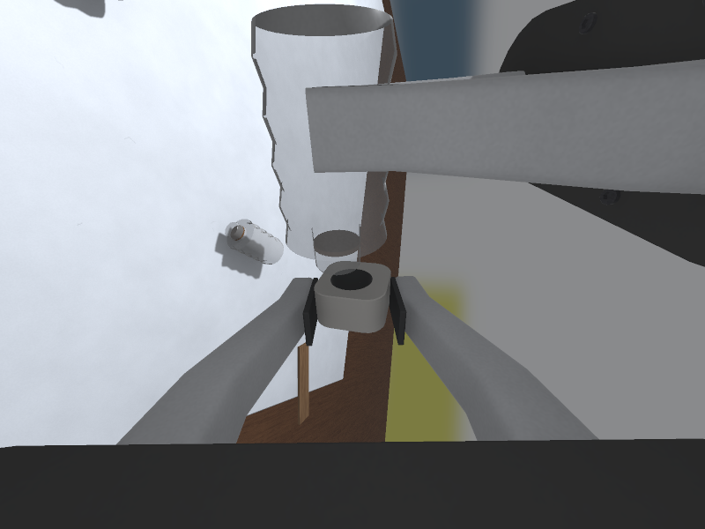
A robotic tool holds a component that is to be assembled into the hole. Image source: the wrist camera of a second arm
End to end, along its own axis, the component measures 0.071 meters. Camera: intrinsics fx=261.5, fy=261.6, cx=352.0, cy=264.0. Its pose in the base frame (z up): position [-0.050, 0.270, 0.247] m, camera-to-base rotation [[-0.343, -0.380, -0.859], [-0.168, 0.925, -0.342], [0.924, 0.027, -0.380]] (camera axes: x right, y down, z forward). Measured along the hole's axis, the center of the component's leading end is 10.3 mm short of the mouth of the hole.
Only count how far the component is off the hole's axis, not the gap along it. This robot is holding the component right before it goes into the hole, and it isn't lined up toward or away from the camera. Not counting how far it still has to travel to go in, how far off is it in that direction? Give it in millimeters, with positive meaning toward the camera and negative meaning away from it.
+5 mm

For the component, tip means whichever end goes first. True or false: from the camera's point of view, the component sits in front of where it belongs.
True

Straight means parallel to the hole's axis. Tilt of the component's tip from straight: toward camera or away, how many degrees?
Away, 6°

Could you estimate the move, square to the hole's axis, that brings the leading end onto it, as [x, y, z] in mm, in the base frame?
[-4.5, -4.5, 2.9]

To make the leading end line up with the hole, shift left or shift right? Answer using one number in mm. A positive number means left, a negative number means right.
-5

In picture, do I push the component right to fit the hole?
Yes

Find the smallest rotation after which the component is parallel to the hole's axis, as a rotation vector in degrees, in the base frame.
[2, 1, -5]

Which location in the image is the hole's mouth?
[351, 278]

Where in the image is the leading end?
[338, 263]

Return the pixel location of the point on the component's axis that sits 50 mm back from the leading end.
[329, 120]

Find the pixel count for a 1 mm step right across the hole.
2.3

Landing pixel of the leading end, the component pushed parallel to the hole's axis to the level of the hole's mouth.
[339, 285]
